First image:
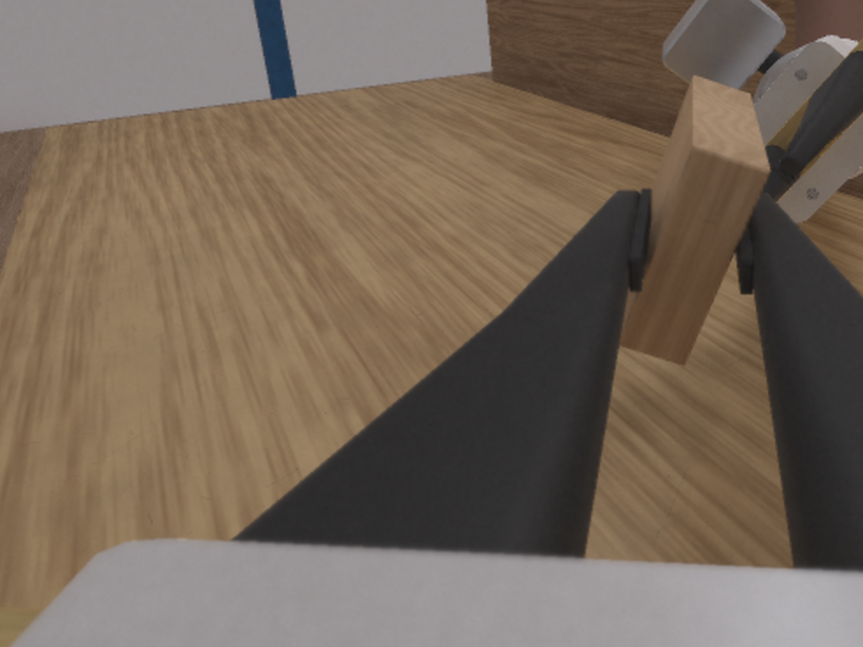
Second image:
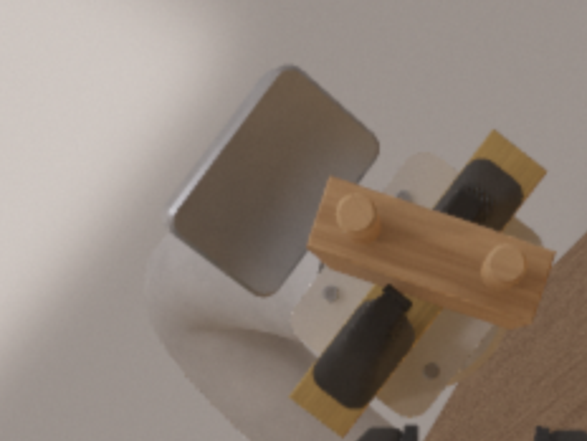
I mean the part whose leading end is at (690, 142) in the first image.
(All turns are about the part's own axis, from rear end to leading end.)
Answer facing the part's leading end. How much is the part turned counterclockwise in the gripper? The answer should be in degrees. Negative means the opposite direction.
19

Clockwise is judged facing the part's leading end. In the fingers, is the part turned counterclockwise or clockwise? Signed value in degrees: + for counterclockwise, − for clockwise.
19
